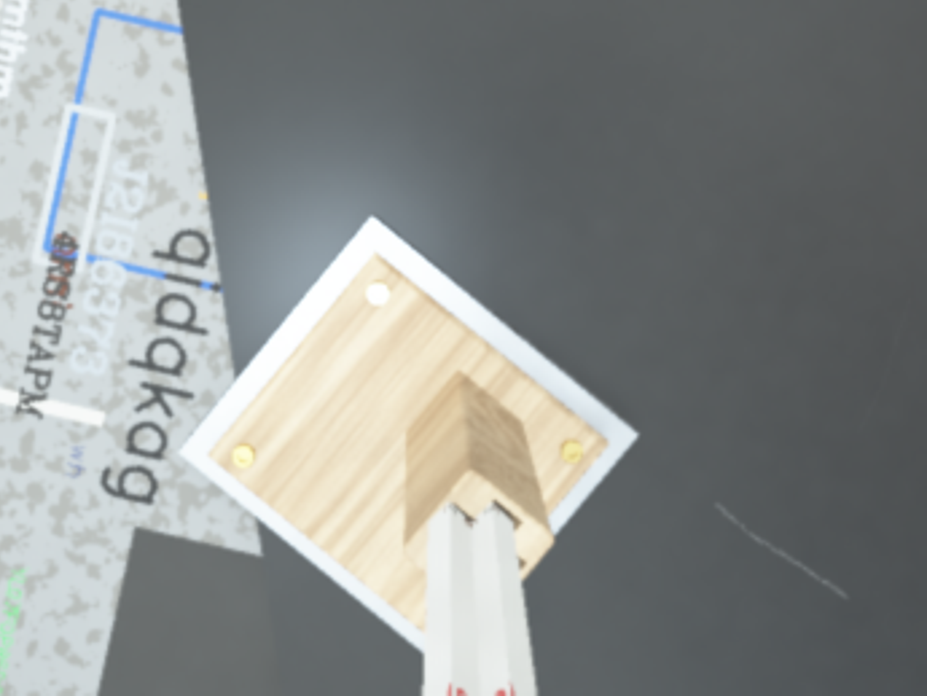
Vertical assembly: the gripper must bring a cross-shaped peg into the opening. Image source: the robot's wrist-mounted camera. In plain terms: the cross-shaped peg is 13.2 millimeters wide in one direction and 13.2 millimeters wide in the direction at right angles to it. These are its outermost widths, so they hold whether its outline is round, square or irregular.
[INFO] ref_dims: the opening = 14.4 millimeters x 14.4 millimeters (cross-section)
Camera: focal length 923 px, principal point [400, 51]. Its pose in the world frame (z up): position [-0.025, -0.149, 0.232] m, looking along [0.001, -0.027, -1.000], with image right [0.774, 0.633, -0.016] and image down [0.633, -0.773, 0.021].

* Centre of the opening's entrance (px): [478, 546]
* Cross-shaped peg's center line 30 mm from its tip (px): [478, 688]
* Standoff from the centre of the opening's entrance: 2.0 mm
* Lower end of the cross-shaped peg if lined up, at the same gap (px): [479, 554]
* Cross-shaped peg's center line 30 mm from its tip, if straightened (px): [486, 682]
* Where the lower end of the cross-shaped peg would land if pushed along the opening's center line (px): [469, 533]
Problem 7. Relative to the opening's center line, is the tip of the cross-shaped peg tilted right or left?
Right
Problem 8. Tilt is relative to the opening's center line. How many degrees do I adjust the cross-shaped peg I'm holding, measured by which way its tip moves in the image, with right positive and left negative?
-2°
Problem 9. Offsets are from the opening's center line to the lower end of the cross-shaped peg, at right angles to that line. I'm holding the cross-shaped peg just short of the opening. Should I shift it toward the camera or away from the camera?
I should shift it away from the camera.
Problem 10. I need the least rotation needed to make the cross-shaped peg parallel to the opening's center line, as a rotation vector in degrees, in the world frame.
[-2, 1, 0]
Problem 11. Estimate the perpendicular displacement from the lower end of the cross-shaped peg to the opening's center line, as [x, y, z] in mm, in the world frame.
[2.4, -0.8, 0.0]
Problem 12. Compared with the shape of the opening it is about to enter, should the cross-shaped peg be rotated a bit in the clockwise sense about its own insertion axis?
No
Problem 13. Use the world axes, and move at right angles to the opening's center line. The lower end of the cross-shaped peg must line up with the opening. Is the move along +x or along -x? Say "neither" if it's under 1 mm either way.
+x
